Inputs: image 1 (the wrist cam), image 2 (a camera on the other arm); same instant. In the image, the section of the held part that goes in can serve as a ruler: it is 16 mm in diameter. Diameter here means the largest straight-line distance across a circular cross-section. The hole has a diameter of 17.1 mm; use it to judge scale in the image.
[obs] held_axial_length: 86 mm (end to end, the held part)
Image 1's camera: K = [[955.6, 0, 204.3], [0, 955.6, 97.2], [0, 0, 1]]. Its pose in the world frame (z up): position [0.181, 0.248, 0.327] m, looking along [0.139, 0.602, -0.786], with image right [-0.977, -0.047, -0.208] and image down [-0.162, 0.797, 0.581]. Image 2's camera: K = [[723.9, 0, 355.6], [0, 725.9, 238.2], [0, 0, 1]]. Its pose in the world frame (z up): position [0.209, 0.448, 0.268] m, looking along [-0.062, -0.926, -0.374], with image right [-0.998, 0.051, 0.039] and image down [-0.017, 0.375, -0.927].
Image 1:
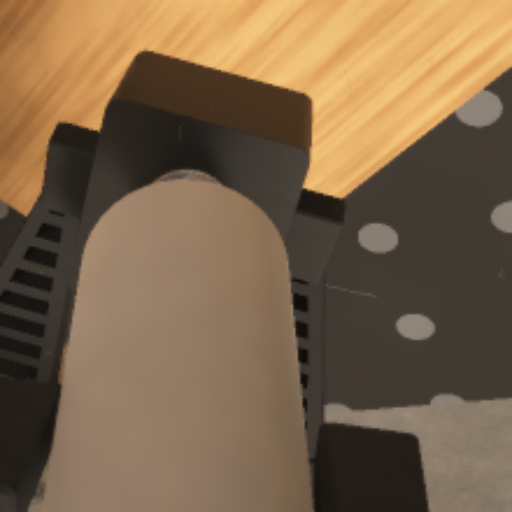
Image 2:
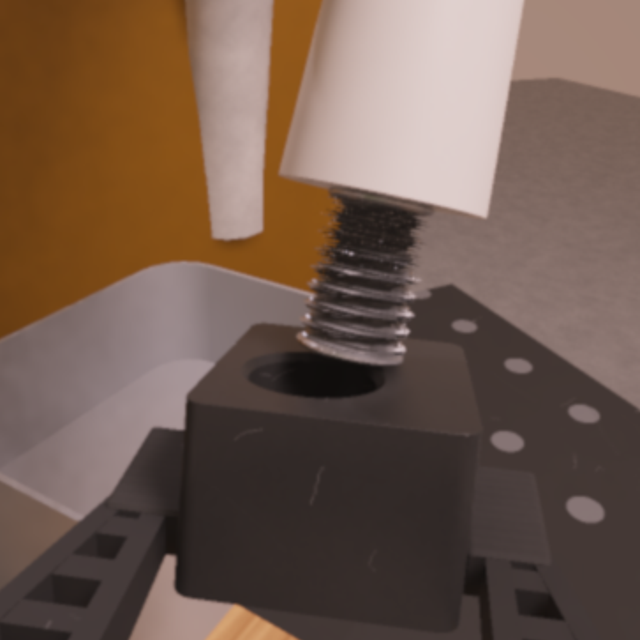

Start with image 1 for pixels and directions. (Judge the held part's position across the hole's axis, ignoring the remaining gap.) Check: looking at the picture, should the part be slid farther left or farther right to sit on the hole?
Farther left

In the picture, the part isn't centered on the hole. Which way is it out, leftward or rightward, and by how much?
Rightward, 3.7 mm

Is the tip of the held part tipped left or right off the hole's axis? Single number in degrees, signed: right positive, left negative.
-6

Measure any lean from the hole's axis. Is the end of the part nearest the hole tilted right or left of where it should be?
left

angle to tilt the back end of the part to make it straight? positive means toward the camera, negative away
-6°

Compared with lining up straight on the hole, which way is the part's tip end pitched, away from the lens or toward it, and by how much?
Away from the lens, 6°

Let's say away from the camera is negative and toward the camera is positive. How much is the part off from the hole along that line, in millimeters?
+7.7 mm

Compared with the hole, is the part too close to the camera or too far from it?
Too close

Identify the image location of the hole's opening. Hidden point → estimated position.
[155, 238]

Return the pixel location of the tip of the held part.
[186, 211]

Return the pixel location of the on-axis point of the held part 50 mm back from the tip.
[181, 390]

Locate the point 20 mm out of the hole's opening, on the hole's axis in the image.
[132, 305]

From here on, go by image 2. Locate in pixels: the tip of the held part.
[349, 351]

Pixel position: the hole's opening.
[313, 373]

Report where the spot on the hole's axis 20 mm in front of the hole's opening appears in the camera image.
[326, 223]

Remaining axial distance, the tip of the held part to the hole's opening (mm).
1.3 mm

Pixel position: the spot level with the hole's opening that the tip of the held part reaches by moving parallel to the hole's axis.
[348, 360]

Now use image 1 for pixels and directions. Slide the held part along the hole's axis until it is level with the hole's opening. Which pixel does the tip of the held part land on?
[187, 207]
